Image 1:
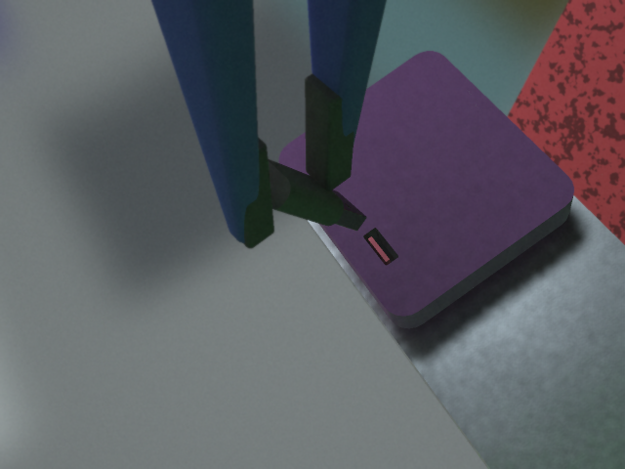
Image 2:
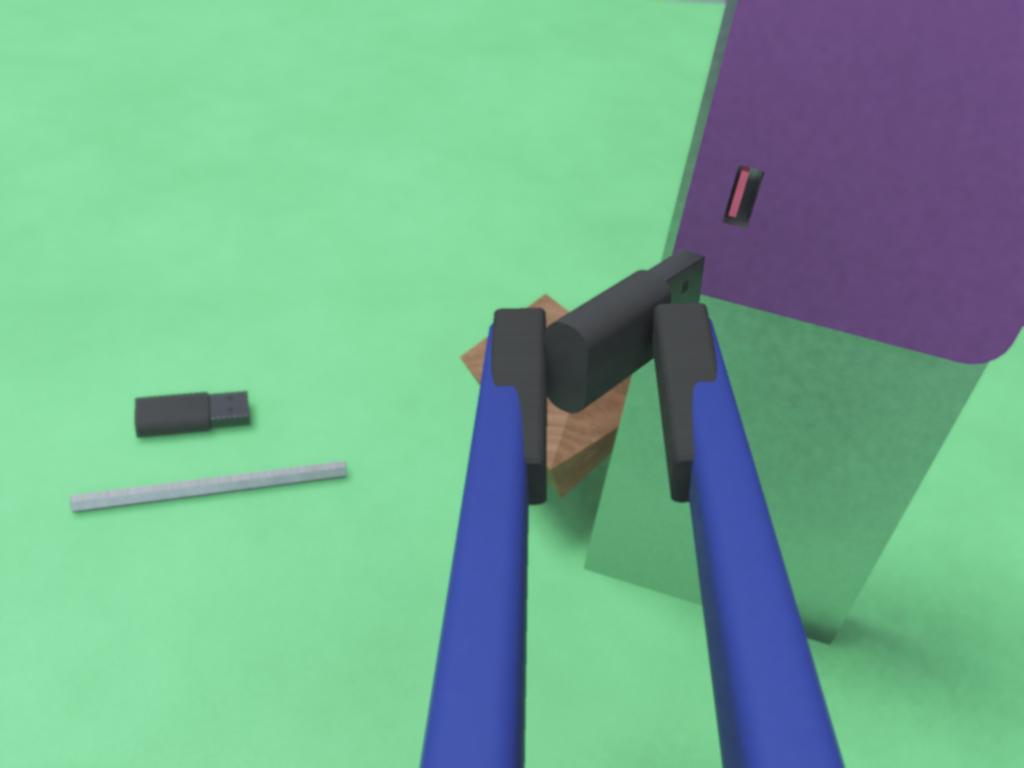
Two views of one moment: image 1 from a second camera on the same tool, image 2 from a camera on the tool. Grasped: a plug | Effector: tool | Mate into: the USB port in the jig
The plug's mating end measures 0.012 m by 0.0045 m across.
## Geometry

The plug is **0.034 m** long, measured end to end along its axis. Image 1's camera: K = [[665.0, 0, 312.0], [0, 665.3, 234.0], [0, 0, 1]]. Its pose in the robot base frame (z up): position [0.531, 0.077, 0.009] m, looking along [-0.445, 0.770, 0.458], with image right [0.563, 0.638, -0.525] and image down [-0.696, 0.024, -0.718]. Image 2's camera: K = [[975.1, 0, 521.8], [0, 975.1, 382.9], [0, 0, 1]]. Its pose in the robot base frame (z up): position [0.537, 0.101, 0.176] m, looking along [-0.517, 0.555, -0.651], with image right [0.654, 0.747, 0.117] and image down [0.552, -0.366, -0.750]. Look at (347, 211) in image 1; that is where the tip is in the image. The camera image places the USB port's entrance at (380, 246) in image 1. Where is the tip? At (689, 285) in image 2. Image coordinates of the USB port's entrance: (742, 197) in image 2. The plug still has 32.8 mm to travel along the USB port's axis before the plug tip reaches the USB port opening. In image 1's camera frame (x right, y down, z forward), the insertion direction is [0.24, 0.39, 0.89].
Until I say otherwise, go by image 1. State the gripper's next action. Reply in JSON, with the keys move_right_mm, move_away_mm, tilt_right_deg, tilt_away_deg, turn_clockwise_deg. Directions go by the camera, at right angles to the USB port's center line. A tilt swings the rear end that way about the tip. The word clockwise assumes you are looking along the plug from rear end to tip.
{"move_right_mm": 4.7, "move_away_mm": 1.7, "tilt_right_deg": 23, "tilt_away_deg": 4, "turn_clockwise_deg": 9}
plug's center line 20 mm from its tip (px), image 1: (303, 195)
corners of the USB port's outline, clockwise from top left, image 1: (362, 236), (375, 227), (399, 256), (385, 266)
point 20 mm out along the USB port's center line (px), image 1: (370, 219)
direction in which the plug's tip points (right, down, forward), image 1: [0.57, 0.16, 0.81]
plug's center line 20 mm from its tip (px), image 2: (620, 331)
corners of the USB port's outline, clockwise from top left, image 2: (738, 164), (765, 171), (747, 228), (721, 222)
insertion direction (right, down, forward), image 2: [0.28, -0.60, 0.75]
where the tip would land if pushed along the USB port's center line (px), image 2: (716, 193)
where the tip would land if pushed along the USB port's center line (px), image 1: (368, 256)
